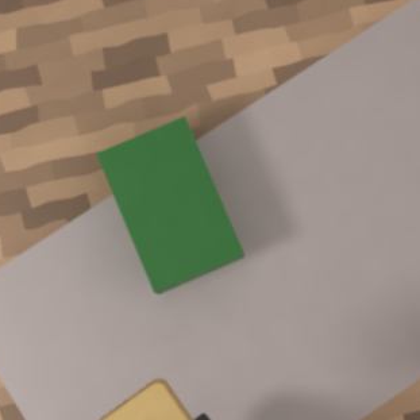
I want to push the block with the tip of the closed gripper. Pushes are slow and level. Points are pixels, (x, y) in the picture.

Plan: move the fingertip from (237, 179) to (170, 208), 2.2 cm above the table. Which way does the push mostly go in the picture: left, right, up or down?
left

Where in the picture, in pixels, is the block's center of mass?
(171, 206)

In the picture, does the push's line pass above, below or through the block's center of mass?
Through it

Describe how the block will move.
It slides along with almost no turn.
